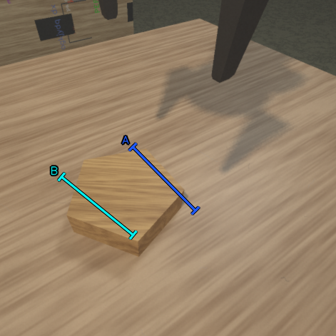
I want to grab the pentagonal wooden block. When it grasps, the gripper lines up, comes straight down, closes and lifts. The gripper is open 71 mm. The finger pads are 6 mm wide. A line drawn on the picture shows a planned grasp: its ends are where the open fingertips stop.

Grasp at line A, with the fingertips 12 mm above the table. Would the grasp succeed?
Yes.
